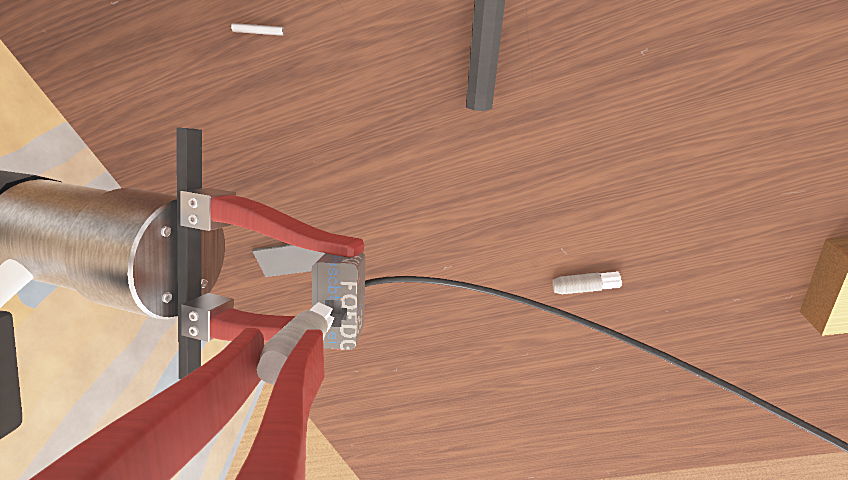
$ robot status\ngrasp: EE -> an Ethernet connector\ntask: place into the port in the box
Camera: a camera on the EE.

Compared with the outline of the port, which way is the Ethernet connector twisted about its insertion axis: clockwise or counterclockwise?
It's twisted clockwise.

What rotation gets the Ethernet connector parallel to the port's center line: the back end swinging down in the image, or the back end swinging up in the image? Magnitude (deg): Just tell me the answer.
6 degrees down

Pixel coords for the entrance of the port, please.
(333, 313)

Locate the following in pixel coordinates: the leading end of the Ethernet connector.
(320, 317)

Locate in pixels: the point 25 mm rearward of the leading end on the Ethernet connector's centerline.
(302, 337)

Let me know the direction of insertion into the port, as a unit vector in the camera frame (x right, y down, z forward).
[0.02, -0.20, 0.98]

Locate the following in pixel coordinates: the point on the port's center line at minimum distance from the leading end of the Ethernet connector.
(330, 318)

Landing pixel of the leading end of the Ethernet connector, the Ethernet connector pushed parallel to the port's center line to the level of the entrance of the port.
(323, 312)
